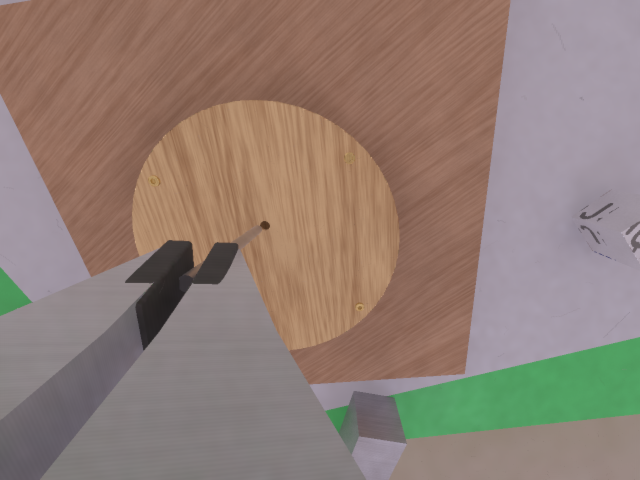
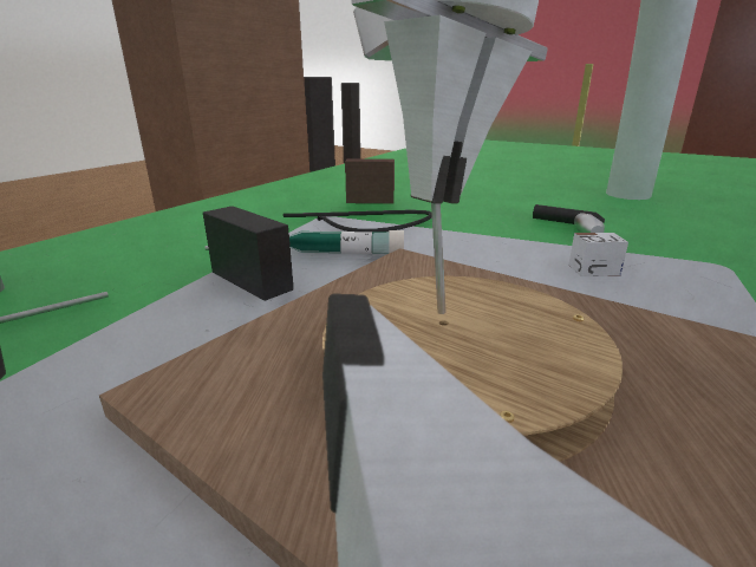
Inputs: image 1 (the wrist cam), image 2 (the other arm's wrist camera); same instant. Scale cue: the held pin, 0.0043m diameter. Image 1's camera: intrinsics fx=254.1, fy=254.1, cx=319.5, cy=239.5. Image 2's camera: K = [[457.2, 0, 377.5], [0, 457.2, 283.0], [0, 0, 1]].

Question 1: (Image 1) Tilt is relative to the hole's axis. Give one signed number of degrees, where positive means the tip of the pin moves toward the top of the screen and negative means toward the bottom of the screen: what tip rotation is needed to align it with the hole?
8
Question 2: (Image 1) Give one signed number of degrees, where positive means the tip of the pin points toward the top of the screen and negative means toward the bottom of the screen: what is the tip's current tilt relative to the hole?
-8
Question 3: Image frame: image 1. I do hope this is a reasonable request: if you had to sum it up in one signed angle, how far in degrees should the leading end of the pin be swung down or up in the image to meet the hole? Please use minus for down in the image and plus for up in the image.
+8°
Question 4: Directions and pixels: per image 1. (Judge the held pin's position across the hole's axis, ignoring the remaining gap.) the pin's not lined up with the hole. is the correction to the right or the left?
to the right
